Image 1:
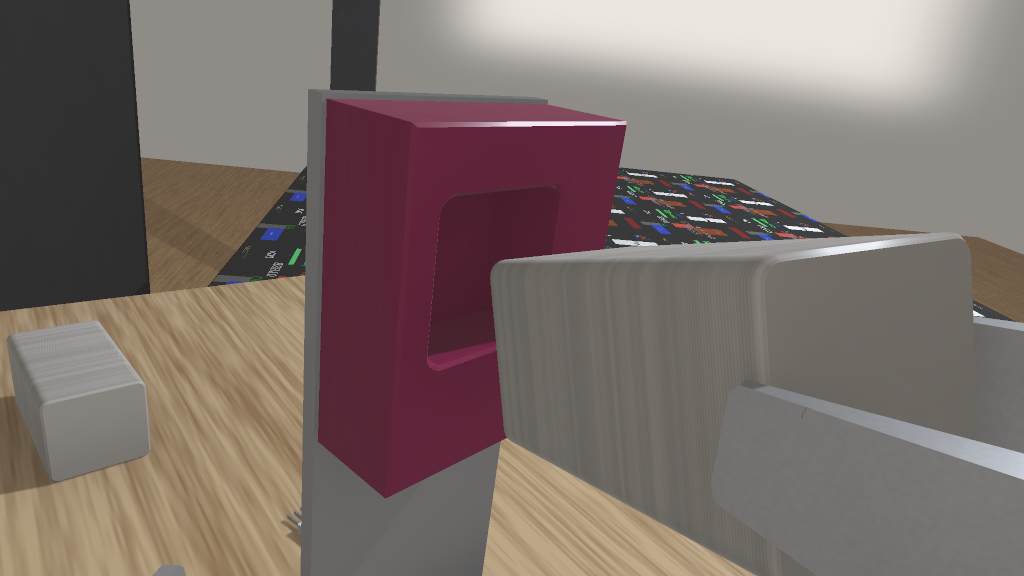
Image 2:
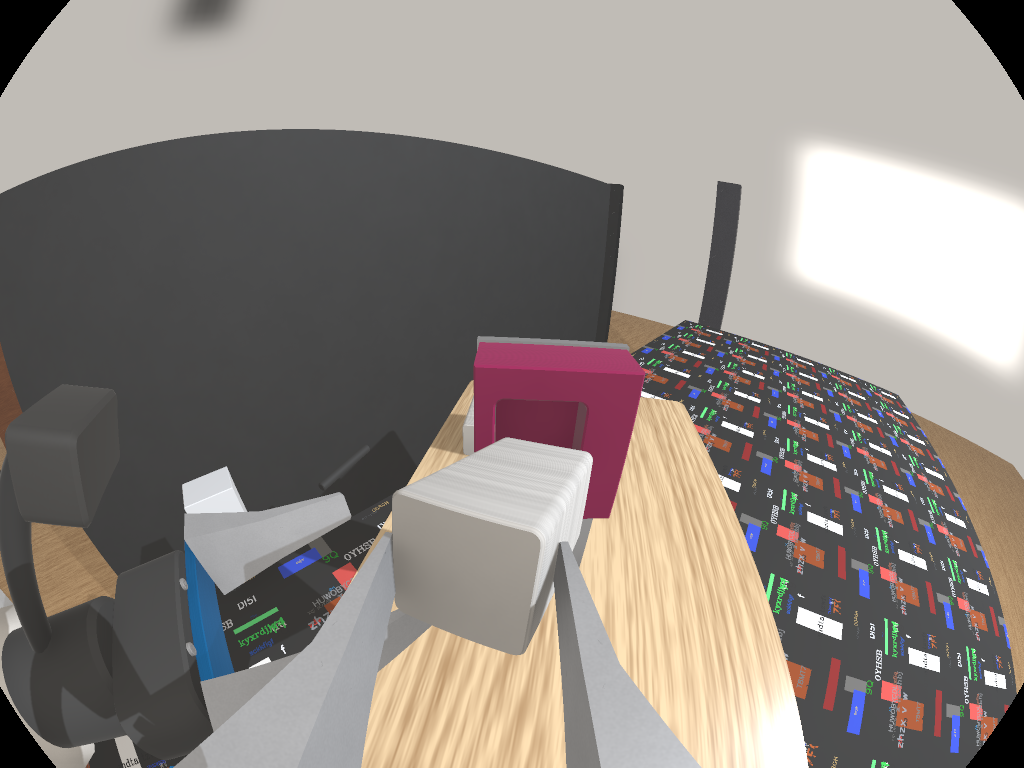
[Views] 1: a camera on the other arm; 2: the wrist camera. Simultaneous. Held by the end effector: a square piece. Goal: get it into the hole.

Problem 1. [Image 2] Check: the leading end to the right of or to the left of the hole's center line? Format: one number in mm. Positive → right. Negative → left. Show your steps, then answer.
Leading end at (540, 489), hole at (538, 441)
Gap along the axis ≈ 26.5 mm
Pushed straight in, it lands at (537, 454)
Its miss has a component of 2.9 px left
Scale that way ≈ 2.02 px/mm
Offset = 2.9 / 2.02 = 1.4 mm
So: -1.4

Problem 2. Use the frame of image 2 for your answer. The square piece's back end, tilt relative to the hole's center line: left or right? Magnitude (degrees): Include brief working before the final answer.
Leading end at (540, 489)
50 mm back along its center line: (497, 536)
If it were straight, that would be at (548, 583)
The difference has a component of 44.7 px left
At about 3.04 px/mm, that's 44.7 / 3.04 = 14.7 mm
Its back end leans asin(14.7 / 50) = 17° that way, so its leading end points right
So: left, 17 deg

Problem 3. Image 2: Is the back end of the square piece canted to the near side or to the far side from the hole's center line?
near side

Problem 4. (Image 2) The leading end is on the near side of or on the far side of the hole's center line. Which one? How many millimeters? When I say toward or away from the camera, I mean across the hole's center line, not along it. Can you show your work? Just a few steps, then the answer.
Image 2: leading end at (540, 489), hole at (538, 441)
Image 1: leading end at (575, 340), hole at (499, 274)
Let g be the gap along the axis, d the offset away from image 2's camera, and s the offset to the right in image 2
s ≈ -1.4 mm
In image 2 it looks 21.4 mm out along the axis: 0.56 g + 0.83 d + 0.01 s = 21.4
In image 1 it looks 7.2 mm across the axis (down is positive): 0.82 d - 0.57 s = 7.2
Solving: g = 26.7 mm, d = 7.8 mm
So: far side, 7.8 mm
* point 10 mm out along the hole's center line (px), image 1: (528, 286)
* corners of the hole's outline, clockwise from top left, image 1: (444, 199), (565, 185), (542, 331), (428, 371)
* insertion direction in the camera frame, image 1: [-0.73, -0.33, 0.61]
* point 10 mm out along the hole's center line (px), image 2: (540, 453)
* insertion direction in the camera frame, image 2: [0.00, -0.45, 0.90]
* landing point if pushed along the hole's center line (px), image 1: (495, 302)

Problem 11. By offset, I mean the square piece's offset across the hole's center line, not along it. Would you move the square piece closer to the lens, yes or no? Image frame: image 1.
Yes

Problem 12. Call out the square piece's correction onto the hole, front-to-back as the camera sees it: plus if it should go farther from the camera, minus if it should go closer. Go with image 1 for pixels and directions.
-3.5 mm
